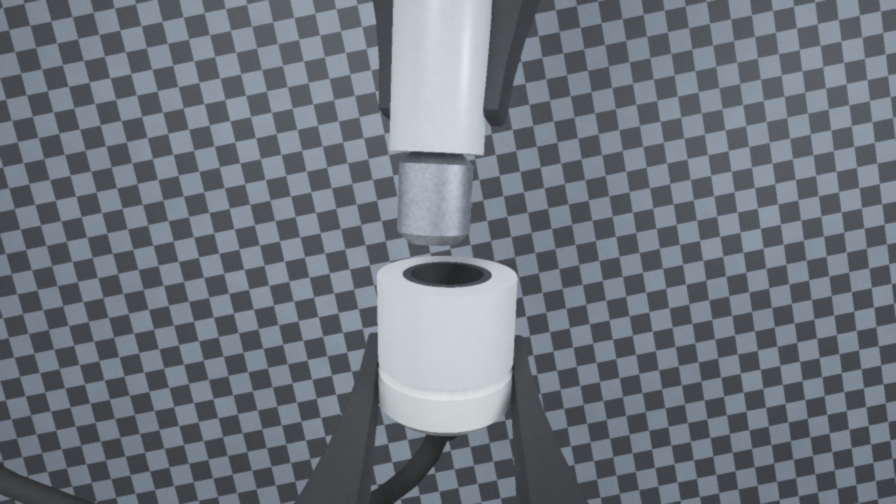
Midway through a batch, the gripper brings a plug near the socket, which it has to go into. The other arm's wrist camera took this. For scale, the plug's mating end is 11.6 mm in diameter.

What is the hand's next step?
Swing the plug's rear end 5.2° toward the viewer, pivoting on its tip. Shift the plug 0.2 cm to the right and 0.2 cm away from the viewer. Then push it straight in.
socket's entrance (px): (447, 273)
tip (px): (433, 242)
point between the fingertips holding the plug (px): (441, 120)
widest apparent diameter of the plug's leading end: 51 px
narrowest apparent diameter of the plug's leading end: 7 px
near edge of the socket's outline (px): (447, 285)
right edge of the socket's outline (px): (483, 274)
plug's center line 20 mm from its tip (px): (438, 113)
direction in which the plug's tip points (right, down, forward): [-0.04, 0.99, 0.16]
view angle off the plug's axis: 81.9°
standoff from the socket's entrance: 0.6 cm
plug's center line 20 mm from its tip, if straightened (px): (434, 112)
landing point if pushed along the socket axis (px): (432, 276)
